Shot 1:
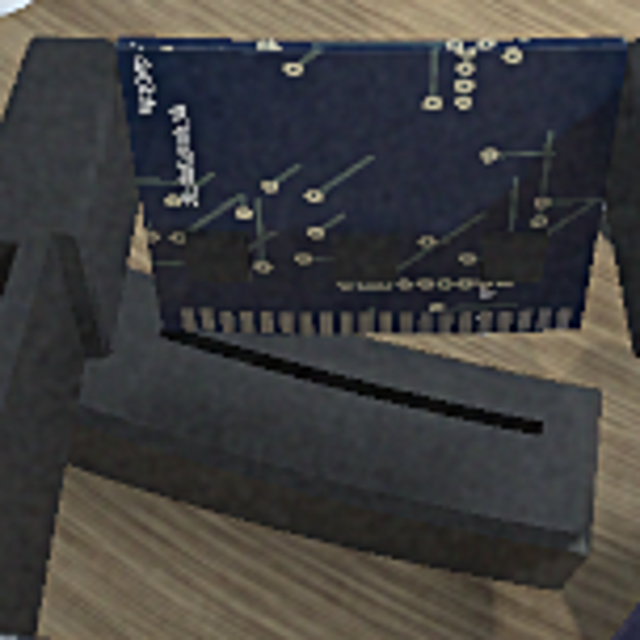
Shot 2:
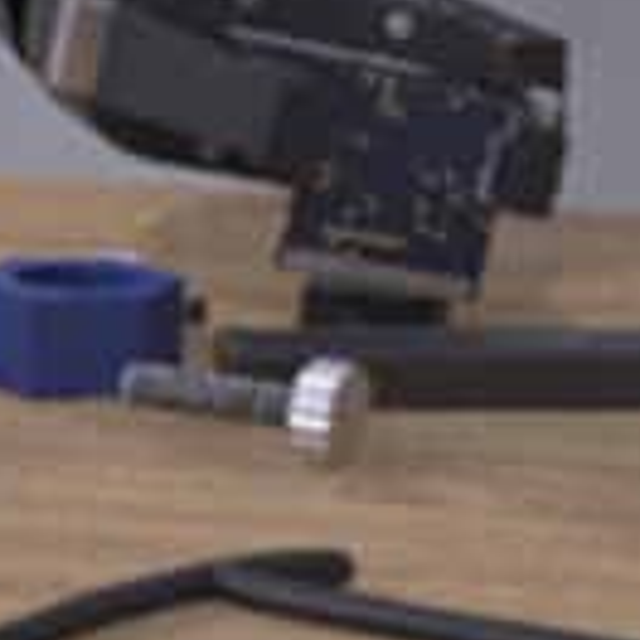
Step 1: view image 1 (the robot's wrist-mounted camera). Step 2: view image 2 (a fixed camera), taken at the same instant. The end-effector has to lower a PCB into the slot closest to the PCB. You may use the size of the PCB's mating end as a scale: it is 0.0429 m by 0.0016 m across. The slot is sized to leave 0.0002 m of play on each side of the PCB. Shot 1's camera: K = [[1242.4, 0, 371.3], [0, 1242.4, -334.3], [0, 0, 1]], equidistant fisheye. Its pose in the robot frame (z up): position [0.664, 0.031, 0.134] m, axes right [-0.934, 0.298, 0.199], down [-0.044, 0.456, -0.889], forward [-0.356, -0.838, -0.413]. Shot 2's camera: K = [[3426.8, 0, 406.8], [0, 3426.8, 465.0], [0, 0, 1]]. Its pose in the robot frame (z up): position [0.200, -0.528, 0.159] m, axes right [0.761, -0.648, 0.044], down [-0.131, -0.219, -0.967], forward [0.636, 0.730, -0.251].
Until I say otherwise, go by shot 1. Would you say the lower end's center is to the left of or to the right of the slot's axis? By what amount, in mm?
0.1 mm left

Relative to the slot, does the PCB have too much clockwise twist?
No.

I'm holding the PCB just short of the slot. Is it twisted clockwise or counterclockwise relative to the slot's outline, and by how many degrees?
Counterclockwise, 10 degrees.

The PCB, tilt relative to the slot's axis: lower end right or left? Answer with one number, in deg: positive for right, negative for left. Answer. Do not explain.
12

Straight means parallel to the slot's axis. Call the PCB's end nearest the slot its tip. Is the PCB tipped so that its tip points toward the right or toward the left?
Its tip points toward the right.
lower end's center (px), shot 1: (371, 330)
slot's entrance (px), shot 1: (351, 385)
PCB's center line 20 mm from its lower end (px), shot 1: (371, 203)
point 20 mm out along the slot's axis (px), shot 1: (390, 283)
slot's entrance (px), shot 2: (372, 341)
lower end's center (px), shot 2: (375, 284)
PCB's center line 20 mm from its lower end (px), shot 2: (401, 184)
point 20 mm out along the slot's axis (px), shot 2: (377, 239)
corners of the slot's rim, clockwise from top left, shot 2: (261, 340), (480, 339), (482, 341), (263, 342)
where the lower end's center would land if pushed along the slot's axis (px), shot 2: (373, 341)
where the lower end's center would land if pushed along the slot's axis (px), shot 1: (351, 384)

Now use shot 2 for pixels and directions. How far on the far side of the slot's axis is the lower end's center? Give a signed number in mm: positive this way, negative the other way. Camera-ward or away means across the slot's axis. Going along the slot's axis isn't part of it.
0.0
